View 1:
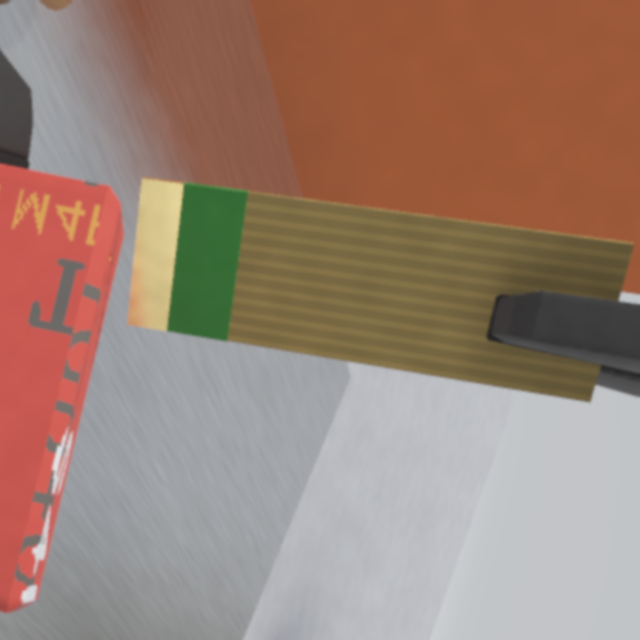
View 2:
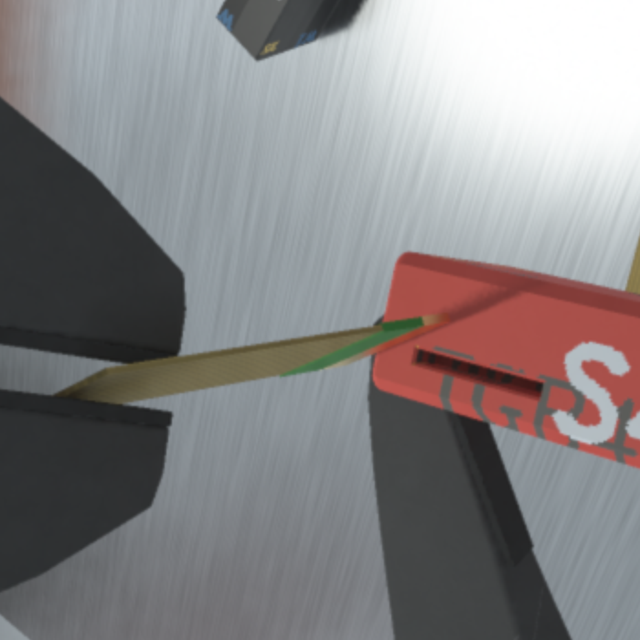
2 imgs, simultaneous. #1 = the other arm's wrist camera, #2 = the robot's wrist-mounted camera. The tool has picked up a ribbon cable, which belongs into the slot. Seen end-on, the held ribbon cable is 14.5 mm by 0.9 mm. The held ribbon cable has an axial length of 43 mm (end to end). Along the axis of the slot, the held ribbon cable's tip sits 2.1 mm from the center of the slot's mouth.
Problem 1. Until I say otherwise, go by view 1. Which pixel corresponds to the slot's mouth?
(92, 332)
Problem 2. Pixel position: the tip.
(135, 252)
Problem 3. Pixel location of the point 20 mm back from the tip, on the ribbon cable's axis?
(345, 284)
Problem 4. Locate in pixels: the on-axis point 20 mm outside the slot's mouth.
(301, 377)
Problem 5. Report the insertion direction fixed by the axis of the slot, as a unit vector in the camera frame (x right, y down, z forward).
[-0.97, -0.22, 0.13]
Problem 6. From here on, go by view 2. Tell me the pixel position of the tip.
(395, 339)
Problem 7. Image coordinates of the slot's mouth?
(475, 372)
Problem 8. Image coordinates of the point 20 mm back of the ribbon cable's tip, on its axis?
(254, 363)
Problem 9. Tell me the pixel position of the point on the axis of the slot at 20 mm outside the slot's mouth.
(346, 365)
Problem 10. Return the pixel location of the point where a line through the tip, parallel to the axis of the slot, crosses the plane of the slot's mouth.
(407, 340)
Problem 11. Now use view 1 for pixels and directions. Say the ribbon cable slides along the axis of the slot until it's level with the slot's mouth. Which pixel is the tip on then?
(114, 247)
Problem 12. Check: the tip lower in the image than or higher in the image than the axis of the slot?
Higher
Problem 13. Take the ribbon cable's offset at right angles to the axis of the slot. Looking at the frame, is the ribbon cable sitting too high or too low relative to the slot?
Too high
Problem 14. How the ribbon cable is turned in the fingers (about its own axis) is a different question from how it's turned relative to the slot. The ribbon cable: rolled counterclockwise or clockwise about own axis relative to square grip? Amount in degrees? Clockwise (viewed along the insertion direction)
22 degrees counterclockwise
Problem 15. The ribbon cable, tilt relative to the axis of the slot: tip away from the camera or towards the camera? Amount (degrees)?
9 degrees away
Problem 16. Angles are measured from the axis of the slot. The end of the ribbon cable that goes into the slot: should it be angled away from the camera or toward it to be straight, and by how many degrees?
Toward the camera, 9°
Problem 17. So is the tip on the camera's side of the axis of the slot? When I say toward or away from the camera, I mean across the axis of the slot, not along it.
No
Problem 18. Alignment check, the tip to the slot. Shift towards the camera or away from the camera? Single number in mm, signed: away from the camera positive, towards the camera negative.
-3.0
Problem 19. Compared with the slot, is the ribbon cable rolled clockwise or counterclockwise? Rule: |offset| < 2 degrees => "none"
Counterclockwise
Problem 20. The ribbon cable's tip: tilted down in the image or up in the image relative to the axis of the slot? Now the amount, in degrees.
3 degrees down
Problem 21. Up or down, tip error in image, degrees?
Down 3°
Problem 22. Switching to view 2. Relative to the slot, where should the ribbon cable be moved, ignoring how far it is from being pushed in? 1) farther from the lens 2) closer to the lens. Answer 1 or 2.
2
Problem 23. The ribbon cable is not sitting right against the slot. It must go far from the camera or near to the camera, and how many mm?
Near to the camera, by 8.4 mm.
